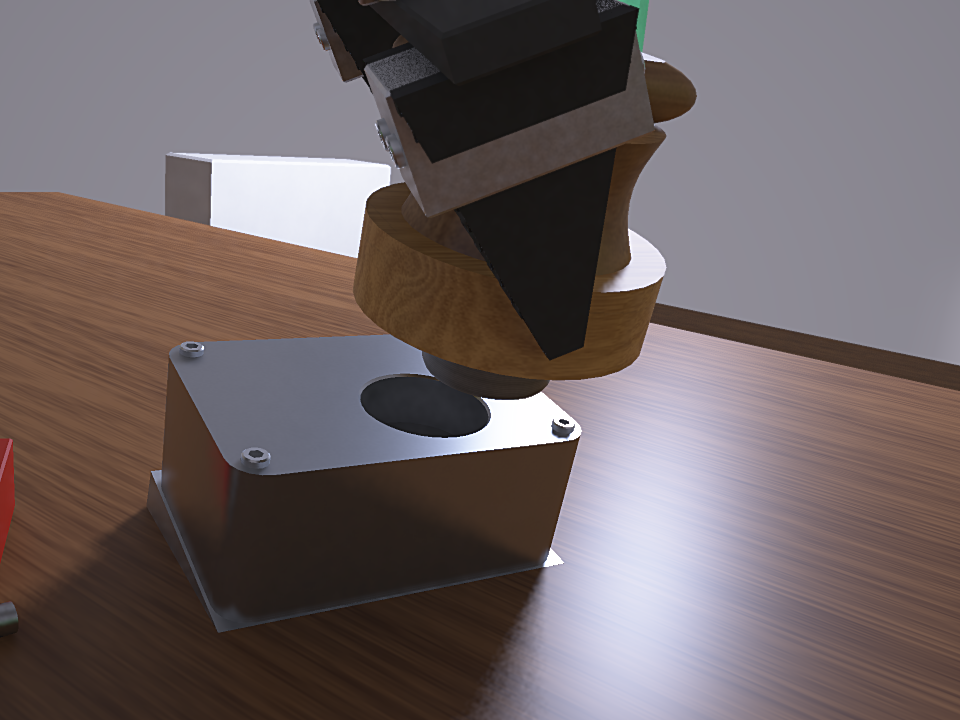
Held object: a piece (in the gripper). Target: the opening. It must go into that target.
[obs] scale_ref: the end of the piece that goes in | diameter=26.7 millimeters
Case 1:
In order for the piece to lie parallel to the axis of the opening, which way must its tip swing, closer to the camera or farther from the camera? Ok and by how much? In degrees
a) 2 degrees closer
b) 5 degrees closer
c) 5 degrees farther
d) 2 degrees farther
a

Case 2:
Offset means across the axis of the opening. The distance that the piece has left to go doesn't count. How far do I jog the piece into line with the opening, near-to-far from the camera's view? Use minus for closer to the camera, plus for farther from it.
+22 mm

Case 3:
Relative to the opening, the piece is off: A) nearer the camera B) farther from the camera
A

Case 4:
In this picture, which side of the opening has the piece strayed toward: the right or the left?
It has strayed toward the right.

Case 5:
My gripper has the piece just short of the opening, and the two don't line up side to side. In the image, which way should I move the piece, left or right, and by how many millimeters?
Left, 11 mm

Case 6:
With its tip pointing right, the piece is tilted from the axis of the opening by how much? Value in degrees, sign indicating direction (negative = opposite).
-1
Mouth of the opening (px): [425, 403]
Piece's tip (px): [485, 369]
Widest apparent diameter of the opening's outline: 129 px
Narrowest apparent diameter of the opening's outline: 58 px
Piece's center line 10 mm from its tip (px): [495, 325]
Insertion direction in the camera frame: [-0.19, 0.90, 0.39]
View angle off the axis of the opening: 63 degrees
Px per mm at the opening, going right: 4.3
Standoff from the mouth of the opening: 21 mm
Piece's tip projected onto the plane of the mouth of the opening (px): [466, 458]
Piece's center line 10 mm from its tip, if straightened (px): [494, 324]
